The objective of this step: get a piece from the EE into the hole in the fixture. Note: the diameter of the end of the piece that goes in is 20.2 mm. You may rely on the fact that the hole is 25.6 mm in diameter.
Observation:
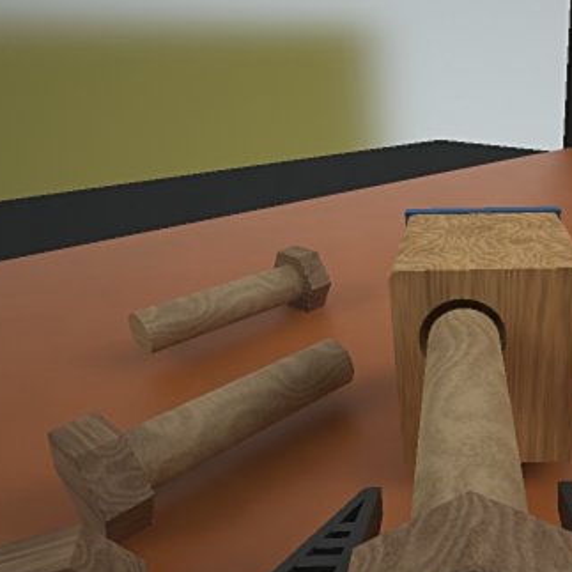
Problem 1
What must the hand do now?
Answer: It's lined up and straight, so push it straight in.
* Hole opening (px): (462, 339)
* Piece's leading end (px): (463, 341)
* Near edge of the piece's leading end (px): (463, 308)
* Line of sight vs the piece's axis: 27°
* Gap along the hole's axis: 3.6 mm
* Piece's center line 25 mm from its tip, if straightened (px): (464, 388)
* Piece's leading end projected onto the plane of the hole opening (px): (463, 335)
